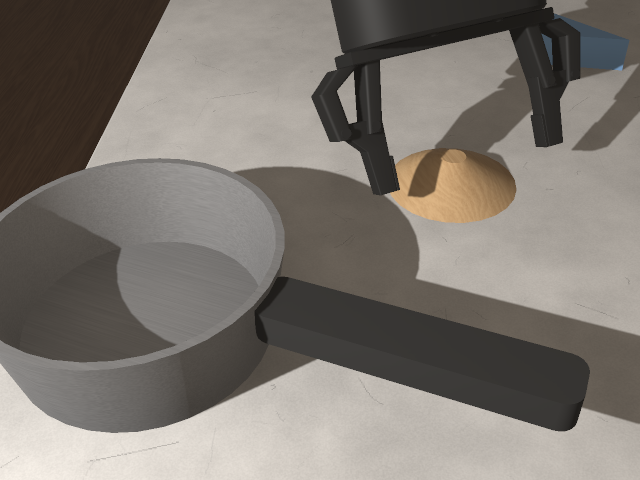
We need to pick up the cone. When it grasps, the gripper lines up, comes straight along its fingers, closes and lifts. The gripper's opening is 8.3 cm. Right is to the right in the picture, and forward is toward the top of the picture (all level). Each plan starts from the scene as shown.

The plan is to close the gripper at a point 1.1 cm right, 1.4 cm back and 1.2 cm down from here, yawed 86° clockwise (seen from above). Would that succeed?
No.

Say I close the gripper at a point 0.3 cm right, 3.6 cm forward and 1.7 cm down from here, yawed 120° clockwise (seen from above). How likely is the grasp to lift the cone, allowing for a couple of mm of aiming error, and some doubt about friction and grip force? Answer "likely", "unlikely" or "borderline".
unlikely

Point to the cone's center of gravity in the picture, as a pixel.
(451, 175)

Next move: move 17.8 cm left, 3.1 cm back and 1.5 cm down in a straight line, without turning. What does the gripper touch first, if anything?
The cone

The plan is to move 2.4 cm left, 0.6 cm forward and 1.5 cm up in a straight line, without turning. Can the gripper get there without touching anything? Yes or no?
Yes

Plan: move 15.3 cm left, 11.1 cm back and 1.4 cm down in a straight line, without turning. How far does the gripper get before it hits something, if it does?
About 4.6 cm
